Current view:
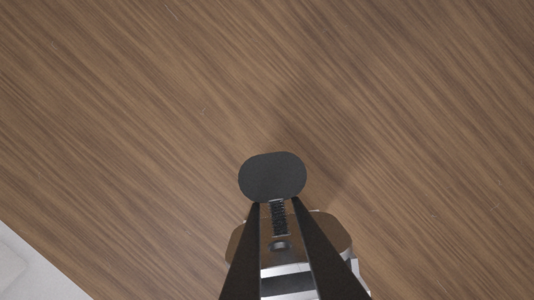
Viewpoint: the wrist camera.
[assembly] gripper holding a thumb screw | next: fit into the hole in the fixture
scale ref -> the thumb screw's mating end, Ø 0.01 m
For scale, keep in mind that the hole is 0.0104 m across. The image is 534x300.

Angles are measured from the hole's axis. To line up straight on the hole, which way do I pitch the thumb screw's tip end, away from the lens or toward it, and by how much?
Away from the lens, 21°

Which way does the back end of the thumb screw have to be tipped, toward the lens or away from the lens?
Toward the lens

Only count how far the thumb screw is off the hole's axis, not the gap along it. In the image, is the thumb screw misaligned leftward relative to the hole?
No

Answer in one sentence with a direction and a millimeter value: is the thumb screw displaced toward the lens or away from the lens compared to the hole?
It is displaced 4 mm away from the lens.

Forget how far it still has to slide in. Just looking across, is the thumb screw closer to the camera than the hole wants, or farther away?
farther away
